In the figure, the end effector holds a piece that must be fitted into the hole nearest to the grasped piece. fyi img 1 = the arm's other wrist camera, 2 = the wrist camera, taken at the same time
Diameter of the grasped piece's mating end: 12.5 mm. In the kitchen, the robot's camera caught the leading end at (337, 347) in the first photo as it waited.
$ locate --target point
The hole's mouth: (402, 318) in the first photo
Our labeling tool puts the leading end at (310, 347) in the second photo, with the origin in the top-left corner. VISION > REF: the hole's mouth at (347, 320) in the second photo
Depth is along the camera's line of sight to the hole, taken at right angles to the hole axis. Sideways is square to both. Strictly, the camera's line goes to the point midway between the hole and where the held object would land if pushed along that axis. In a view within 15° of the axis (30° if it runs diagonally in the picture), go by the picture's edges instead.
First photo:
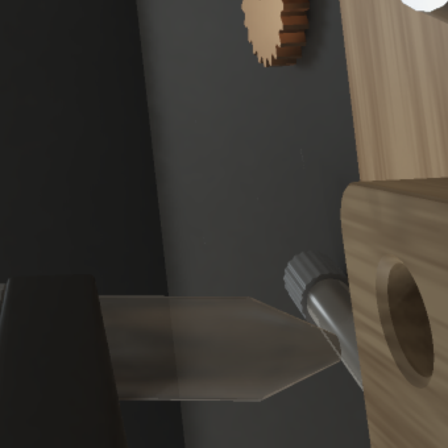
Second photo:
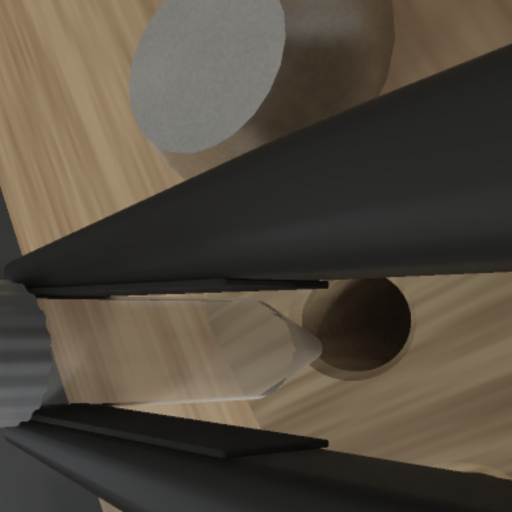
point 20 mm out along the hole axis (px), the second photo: (246, 321)
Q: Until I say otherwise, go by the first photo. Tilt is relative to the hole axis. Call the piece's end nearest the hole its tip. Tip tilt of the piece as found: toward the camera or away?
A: As found, the tip is tilted 3° toward the camera.
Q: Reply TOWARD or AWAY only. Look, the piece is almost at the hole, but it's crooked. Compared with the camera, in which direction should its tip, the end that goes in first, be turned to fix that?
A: AWAY
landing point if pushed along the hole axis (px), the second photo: (354, 346)
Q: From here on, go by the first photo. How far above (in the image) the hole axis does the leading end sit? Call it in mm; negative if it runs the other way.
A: -3.1
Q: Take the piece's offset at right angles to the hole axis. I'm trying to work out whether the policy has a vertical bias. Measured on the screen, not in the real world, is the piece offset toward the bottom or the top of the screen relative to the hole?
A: Bottom
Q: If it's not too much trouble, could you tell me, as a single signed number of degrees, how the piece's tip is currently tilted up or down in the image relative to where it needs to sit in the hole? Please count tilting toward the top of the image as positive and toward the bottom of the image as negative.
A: -3°
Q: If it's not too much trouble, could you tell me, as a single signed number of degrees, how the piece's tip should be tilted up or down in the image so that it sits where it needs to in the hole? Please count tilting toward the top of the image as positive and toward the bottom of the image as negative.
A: +3°
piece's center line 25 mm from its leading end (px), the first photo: (153, 346)
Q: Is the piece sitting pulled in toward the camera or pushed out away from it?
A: Pushed out away from the camera, 1.8 mm.
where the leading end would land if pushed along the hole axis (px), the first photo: (403, 344)
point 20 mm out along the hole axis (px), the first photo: (256, 325)
